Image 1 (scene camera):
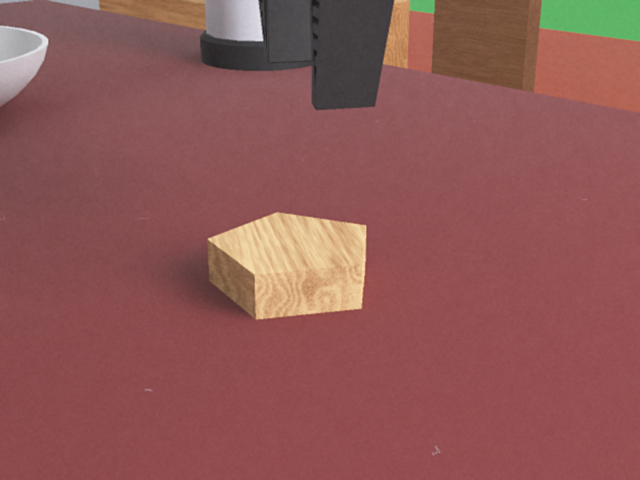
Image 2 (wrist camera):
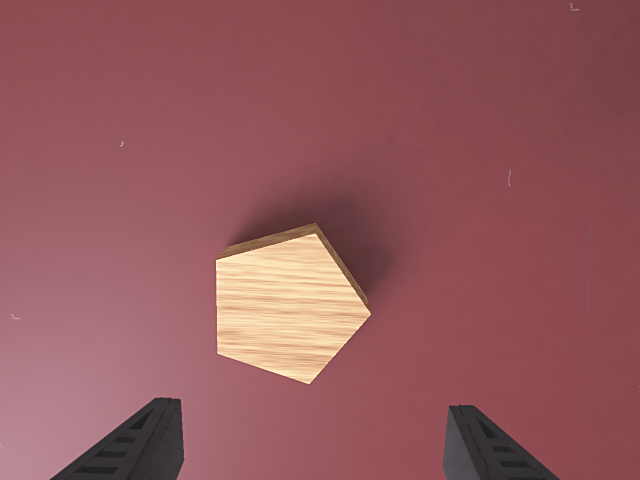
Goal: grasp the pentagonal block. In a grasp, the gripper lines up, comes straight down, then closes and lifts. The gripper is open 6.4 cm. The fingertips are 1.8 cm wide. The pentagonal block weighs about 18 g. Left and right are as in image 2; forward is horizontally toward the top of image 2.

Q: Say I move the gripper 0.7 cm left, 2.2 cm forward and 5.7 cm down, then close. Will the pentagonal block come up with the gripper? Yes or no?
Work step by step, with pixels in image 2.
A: Open fingertips: (204, 268) and (389, 273)
Their height above the table: 0.9 cm
Way in: clear.
The fingers overlap it by 0.6 cm from their tips.
Width at the pads: 4.8 cm
Once gripped, the pads press on it about 20° from head-on.
Weight: about 18 g
Center of mass: (287, 302), 1.2 cm horizontally from the middle of where it's gripped
The pads can hold that.
Answer: Yes

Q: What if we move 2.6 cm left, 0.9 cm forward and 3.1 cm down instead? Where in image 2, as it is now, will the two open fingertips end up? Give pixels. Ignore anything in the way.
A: (123, 339) and (336, 345)
